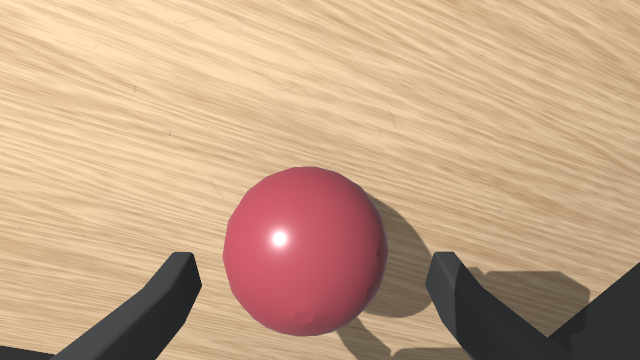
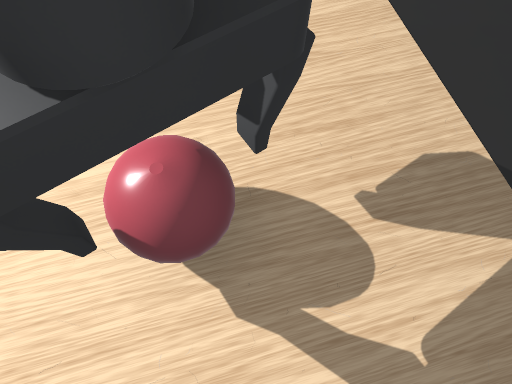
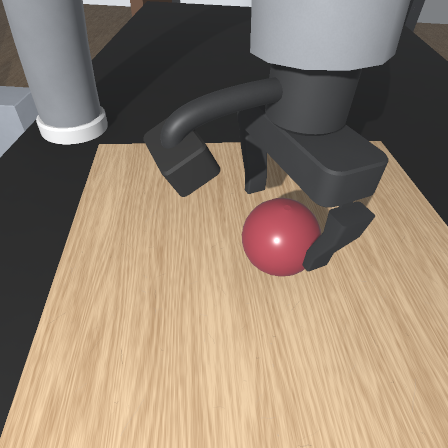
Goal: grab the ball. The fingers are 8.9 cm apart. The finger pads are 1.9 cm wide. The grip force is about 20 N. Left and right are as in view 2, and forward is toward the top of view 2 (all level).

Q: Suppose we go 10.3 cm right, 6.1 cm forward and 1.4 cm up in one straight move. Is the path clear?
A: No.
